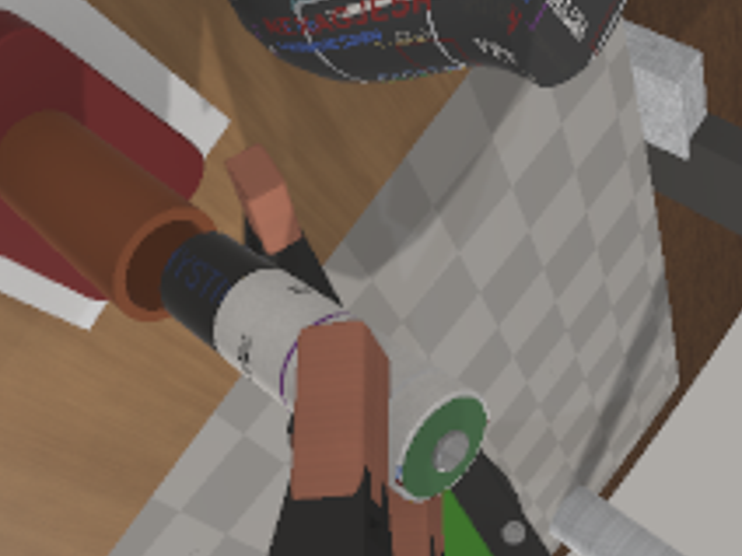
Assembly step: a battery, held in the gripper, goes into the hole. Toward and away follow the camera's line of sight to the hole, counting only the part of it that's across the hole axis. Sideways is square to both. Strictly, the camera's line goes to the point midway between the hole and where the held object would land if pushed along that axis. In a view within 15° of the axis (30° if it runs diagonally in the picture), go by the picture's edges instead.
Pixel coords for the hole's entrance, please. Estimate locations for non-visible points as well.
[168, 266]
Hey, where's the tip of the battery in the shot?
[201, 276]
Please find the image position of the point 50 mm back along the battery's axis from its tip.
[446, 448]
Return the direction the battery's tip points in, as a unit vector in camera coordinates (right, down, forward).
[-0.66, -0.37, 0.66]
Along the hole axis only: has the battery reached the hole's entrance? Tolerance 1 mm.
No
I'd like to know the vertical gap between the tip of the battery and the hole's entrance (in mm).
10 mm
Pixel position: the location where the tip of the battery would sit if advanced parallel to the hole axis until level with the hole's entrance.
[163, 246]
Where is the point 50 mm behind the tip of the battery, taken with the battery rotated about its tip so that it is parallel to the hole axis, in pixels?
[460, 475]
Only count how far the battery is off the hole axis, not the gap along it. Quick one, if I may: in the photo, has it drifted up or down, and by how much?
Up, 2 mm
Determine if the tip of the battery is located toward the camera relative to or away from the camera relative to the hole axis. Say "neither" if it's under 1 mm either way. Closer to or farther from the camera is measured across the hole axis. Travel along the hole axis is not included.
Toward
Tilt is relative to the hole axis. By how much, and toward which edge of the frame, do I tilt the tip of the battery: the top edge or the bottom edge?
2° toward the top edge
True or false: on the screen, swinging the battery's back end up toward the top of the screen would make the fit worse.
True
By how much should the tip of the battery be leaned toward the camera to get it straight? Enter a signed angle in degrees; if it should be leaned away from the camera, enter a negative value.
8°
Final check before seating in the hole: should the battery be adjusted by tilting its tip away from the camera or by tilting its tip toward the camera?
It should be adjusted by tilting its tip 8° toward the camera.
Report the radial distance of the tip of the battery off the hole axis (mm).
4 mm
